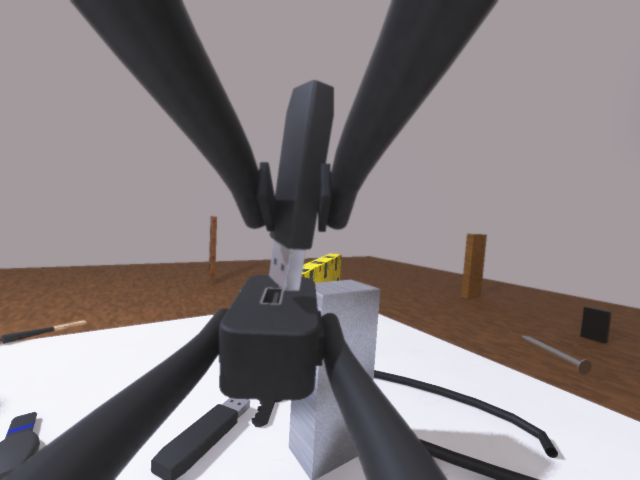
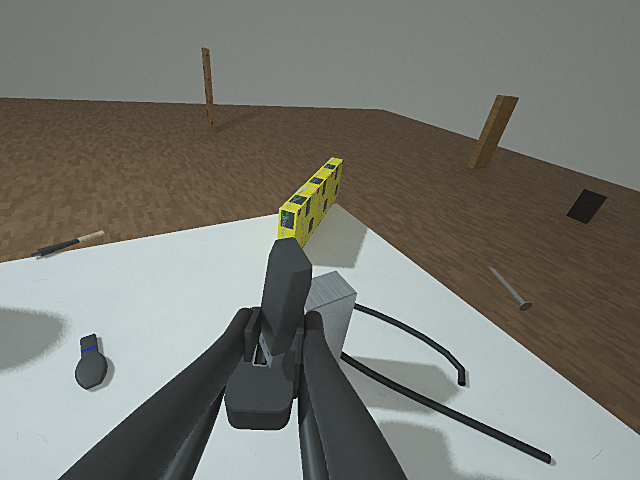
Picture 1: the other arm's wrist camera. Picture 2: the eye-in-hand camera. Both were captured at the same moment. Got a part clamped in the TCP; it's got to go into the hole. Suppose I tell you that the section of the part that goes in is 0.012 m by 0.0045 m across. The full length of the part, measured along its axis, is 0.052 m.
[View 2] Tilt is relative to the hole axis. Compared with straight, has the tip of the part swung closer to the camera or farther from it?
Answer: farther
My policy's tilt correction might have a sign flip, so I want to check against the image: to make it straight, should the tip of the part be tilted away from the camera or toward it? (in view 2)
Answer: The tip should be tilted toward the camera.
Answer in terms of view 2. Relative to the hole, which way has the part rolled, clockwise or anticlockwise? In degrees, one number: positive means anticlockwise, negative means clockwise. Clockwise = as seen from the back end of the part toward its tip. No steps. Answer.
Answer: 28.1
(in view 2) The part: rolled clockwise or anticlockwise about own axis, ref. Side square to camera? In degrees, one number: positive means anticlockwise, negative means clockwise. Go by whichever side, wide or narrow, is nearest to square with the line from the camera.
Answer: 33.5
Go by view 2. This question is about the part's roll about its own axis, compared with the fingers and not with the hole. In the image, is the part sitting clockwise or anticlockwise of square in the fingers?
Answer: anticlockwise
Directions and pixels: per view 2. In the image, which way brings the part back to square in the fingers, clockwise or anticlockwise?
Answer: clockwise
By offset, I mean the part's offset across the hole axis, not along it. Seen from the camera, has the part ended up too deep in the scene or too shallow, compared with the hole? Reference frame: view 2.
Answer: Too shallow
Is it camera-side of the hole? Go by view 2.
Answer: Yes.
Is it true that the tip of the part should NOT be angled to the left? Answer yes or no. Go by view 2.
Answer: yes
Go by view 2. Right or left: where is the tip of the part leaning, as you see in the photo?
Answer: left
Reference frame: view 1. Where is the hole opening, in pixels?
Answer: (272, 295)
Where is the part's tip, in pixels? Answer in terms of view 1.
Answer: (283, 283)
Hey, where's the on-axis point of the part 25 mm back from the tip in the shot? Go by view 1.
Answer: (296, 196)
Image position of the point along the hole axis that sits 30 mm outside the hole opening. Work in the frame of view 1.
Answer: (277, 195)
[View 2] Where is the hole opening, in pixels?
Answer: (262, 349)
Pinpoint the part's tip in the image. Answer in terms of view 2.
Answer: (269, 352)
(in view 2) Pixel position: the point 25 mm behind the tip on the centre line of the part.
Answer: (278, 314)
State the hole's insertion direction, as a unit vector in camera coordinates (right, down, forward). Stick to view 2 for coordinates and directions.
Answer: [-0.13, 0.77, 0.63]
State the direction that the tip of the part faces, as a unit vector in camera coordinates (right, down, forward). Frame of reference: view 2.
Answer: [-0.23, 0.74, 0.64]
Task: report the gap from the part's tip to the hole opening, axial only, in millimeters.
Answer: 5
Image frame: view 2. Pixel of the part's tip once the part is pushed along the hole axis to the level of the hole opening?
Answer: (269, 359)
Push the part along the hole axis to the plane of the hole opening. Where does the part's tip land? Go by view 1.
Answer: (282, 301)
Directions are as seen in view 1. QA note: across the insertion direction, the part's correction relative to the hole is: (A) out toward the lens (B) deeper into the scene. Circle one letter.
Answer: B
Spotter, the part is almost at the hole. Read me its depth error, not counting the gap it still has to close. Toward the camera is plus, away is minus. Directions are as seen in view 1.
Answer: +4 mm
